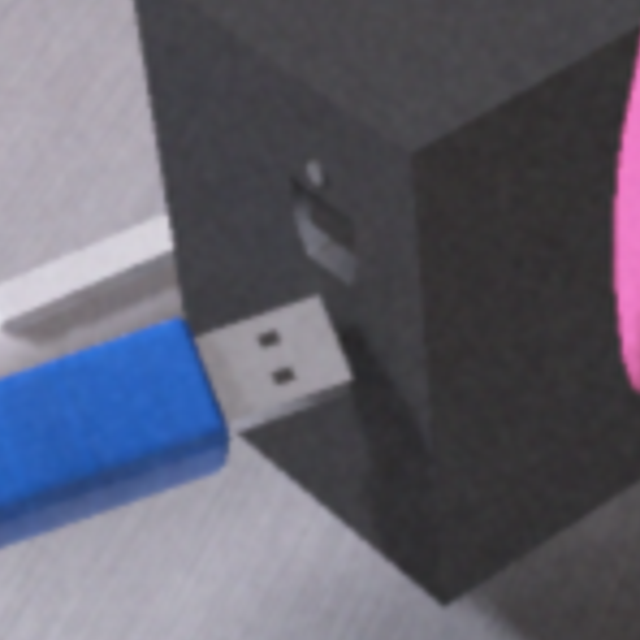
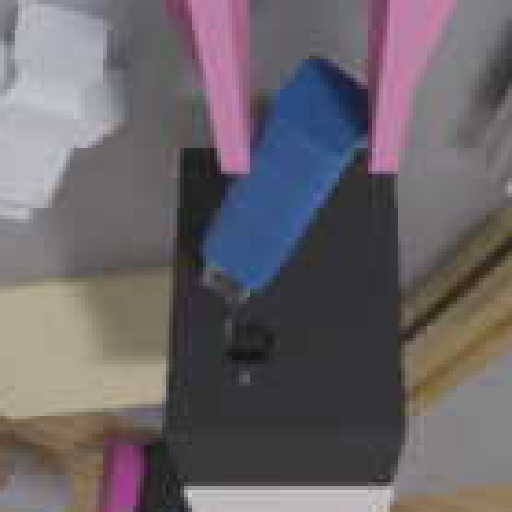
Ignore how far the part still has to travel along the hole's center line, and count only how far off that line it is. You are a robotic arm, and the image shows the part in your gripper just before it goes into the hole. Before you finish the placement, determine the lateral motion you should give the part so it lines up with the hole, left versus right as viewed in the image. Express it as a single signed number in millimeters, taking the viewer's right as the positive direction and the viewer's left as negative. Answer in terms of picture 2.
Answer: +1.4 mm

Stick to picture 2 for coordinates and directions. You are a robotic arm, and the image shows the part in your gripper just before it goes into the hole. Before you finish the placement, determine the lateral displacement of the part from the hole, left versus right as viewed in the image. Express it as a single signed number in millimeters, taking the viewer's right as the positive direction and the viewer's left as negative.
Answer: -1.4 mm

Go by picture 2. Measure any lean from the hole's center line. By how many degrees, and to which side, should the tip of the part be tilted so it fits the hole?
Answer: 18° to the right

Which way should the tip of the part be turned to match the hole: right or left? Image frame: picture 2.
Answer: Right

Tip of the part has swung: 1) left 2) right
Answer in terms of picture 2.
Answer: 1

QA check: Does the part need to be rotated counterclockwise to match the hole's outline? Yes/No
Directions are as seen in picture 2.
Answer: Yes

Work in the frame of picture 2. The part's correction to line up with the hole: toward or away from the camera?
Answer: Toward

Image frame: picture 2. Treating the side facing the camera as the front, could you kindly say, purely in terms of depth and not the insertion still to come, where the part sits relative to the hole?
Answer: Behind it

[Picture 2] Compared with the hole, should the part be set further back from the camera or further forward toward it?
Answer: Further forward
